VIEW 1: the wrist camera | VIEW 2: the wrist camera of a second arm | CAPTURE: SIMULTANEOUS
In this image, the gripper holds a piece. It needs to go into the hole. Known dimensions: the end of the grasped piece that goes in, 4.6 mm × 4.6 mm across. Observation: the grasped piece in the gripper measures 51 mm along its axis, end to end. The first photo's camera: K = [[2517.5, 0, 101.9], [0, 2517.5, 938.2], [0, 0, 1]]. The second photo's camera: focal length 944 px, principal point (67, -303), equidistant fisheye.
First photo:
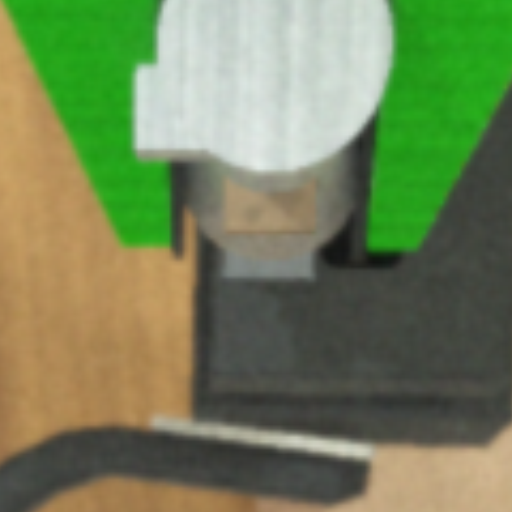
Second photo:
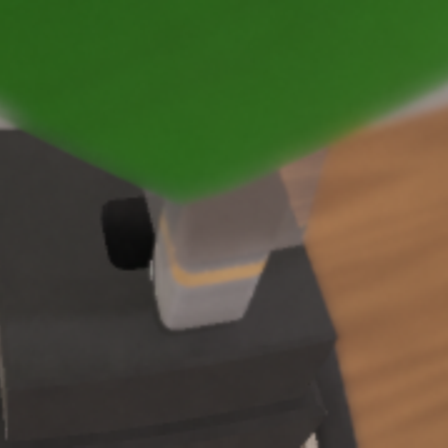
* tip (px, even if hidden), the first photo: (268, 242)
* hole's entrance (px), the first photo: (363, 225)
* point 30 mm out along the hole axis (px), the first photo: (384, 125)
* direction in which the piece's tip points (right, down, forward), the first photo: [0.06, -0.11, 0.99]
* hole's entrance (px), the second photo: (147, 231)
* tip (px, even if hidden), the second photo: (195, 294)
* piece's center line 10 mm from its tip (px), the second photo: (225, 198)
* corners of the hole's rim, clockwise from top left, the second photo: (96, 201), (180, 191), (199, 260), (111, 272)
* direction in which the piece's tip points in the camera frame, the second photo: [-0.04, 0.90, 0.44]
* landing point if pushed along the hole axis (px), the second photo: (190, 309)
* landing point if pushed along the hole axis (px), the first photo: (268, 247)
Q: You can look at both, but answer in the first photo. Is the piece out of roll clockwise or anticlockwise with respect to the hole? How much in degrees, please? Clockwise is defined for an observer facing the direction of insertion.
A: 0°
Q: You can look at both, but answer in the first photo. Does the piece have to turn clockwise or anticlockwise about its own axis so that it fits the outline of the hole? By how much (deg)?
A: 0°
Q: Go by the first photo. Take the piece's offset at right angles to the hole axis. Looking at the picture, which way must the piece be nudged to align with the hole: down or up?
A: Up
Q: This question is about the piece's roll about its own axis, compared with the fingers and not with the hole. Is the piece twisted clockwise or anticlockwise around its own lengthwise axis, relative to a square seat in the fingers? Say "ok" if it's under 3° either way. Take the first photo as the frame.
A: ok
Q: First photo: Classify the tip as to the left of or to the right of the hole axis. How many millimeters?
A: 5.8 mm left
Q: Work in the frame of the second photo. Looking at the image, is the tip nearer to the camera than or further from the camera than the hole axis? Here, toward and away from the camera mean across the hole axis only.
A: nearer
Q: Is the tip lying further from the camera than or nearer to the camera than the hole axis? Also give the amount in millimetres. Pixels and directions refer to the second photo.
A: 4.7 mm nearer
